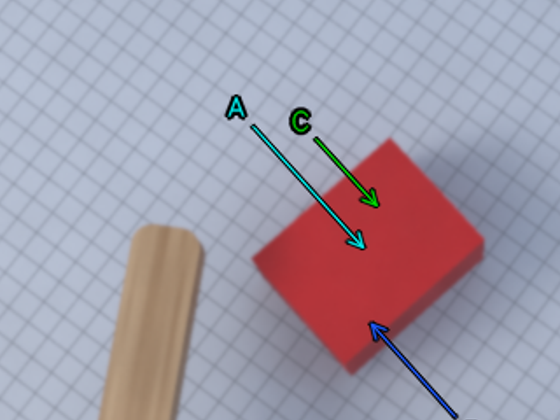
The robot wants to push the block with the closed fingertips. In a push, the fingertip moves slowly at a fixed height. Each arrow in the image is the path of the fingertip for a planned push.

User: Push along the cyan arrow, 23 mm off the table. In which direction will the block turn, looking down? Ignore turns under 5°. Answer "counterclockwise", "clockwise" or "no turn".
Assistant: no turn
